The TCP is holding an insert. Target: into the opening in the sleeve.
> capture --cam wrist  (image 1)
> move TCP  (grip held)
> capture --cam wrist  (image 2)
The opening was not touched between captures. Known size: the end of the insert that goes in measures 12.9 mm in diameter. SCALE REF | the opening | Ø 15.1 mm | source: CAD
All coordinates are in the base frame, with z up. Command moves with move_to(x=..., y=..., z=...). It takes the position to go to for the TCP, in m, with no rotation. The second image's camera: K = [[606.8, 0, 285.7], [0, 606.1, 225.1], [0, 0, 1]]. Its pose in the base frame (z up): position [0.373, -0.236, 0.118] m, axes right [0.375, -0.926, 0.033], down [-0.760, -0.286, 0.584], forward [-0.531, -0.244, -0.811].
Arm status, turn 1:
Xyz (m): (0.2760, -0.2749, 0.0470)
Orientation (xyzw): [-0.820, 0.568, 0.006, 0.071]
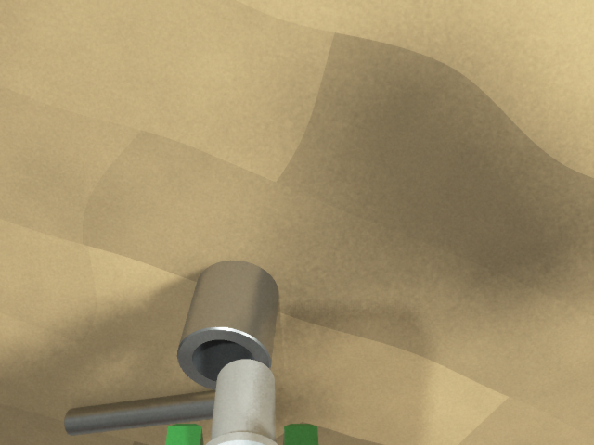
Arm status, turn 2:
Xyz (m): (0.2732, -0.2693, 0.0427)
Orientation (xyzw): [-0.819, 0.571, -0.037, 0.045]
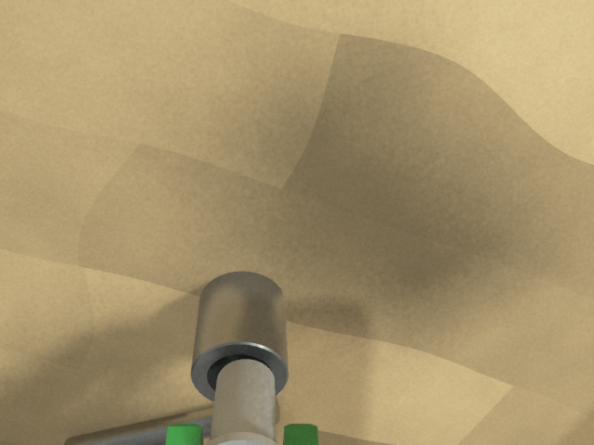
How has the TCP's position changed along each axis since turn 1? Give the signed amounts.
(-0.0028, 0.0056, -0.0043)
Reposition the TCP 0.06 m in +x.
move_to(x=0.3332, y=-0.2693, z=0.0427)
